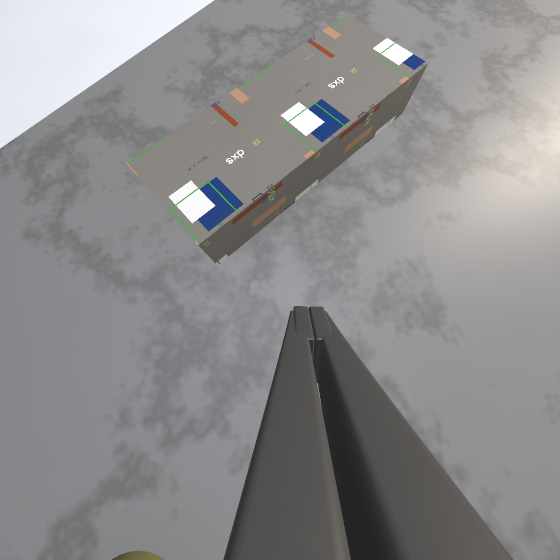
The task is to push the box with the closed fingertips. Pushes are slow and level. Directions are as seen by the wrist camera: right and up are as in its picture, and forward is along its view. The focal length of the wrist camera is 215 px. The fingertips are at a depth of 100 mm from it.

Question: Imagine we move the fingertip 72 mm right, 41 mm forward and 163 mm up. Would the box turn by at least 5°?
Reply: Yes.

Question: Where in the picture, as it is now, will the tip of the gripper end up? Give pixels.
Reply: [409, 64]

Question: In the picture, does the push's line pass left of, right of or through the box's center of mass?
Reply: Right of it
